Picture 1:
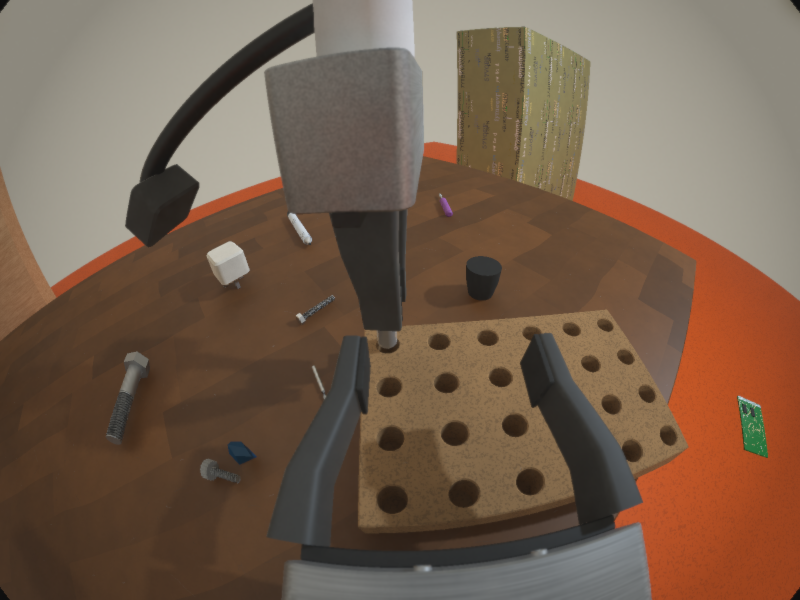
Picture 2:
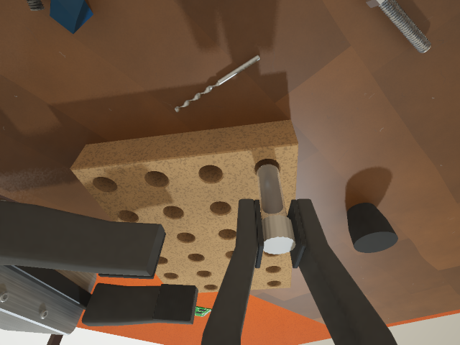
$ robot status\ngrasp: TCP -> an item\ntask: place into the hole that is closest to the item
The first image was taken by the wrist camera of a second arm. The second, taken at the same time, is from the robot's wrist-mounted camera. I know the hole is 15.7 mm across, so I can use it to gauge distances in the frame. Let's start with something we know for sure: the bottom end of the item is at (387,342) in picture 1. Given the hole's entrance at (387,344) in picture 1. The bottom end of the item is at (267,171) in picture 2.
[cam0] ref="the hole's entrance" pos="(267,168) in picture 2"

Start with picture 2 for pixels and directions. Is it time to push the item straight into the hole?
Yes. It's lined up and straight, so guide it straight in.
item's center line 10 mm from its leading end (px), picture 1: (386,332)
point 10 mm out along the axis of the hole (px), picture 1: (386,334)
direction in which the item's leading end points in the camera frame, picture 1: [0.04, 0.77, 0.63]
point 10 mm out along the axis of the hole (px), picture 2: (268,180)
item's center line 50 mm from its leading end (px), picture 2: (278,244)
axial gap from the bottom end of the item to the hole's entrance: 2.3 mm
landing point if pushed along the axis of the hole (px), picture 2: (267,168)
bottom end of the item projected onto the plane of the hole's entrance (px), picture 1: (387,344)
